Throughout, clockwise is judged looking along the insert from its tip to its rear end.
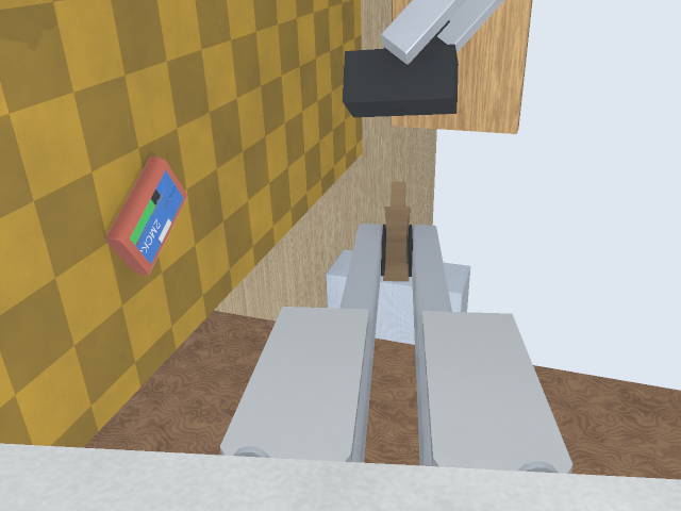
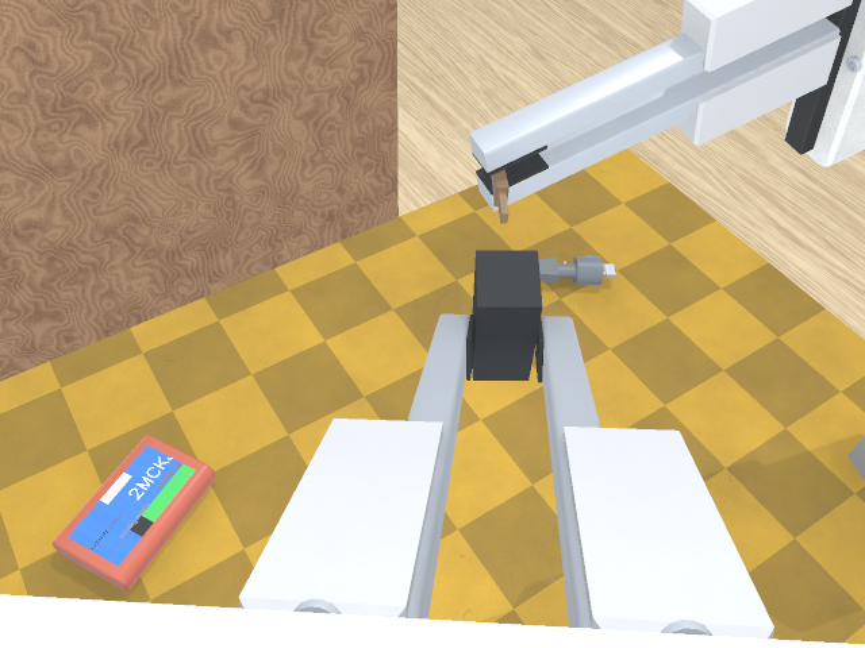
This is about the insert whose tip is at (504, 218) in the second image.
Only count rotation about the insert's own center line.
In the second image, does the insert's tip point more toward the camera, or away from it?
toward
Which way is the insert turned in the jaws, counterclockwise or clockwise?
clockwise
